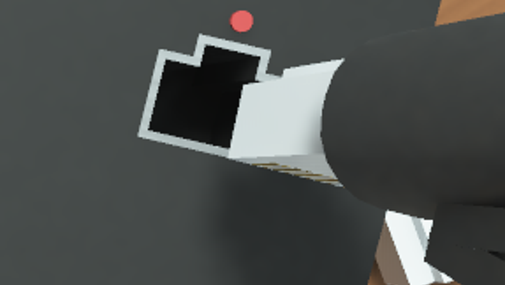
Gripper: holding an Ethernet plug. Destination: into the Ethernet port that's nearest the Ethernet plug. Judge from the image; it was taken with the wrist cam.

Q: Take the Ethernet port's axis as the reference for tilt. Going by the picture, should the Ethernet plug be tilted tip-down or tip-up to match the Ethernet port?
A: tip-up
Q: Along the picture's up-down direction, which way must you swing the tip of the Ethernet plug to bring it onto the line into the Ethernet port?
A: Upward
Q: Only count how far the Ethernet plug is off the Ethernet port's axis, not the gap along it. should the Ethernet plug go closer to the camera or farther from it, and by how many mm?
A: closer to the camera, 3.0 mm
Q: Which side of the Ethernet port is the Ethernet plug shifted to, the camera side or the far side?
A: The far side, 3.0 mm.
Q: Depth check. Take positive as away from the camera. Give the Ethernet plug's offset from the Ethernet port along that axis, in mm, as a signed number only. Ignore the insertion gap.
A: +3.0
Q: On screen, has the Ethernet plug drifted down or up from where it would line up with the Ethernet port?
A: Down
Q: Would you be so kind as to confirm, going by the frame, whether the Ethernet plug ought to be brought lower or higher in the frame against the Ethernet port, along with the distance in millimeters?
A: Higher, 2.7 mm
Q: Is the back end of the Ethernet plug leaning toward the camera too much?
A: No
